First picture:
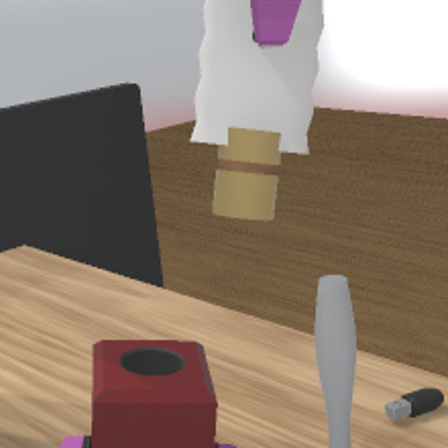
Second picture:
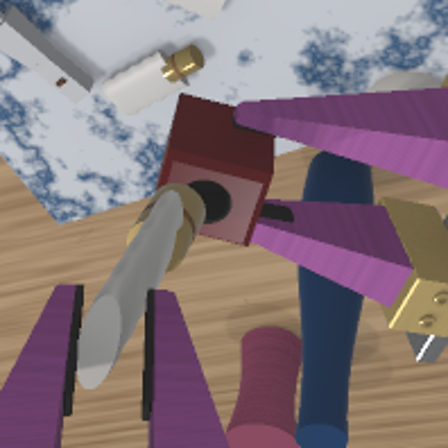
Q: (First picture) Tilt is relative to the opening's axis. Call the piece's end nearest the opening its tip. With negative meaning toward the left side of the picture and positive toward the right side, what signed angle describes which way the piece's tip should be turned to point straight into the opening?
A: +2.4°

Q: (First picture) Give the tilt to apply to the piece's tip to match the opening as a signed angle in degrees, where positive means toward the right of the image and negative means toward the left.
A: +2.4°

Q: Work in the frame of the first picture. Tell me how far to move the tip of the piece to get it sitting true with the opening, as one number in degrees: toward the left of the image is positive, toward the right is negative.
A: -2.4°

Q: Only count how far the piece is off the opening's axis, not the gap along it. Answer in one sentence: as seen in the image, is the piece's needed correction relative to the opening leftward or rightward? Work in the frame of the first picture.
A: Its needed correction is leftward.

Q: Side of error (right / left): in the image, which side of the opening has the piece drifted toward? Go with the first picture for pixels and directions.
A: Right

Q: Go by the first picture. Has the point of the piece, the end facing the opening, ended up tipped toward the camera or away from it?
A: Toward the camera

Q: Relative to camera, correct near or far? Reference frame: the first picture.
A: Near

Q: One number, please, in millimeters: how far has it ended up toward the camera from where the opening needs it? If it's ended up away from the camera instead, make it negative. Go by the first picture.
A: -8.3 mm

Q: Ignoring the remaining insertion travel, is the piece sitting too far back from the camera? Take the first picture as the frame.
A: Yes.
